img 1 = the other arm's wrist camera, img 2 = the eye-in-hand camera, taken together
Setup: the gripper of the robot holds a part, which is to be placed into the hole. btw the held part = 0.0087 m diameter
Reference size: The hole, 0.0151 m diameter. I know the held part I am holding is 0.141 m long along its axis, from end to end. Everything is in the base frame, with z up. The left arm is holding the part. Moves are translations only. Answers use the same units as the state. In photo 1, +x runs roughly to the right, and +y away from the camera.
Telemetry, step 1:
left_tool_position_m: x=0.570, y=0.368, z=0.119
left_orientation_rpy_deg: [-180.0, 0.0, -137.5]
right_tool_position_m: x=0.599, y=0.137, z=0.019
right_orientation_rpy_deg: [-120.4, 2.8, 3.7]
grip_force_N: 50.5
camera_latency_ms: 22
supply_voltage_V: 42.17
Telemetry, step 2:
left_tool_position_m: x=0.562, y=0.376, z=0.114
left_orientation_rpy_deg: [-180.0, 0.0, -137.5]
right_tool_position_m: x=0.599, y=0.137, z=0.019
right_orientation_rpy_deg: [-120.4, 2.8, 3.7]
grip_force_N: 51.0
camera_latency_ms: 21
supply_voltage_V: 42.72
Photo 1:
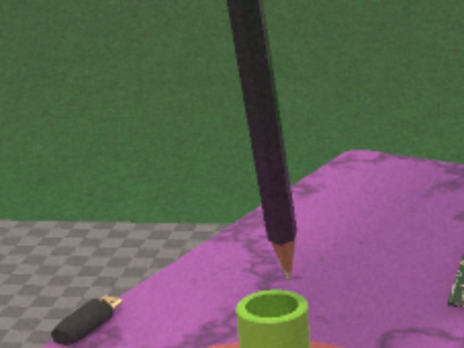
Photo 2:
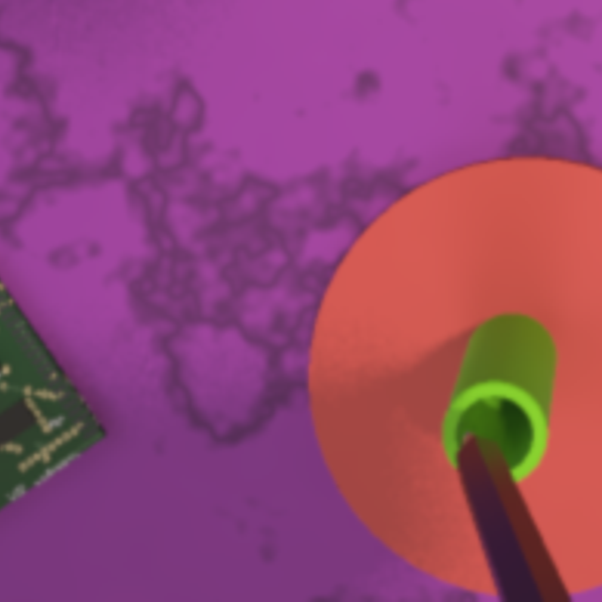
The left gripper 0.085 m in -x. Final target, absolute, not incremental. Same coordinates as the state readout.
x=0.477, y=0.376, z=0.114
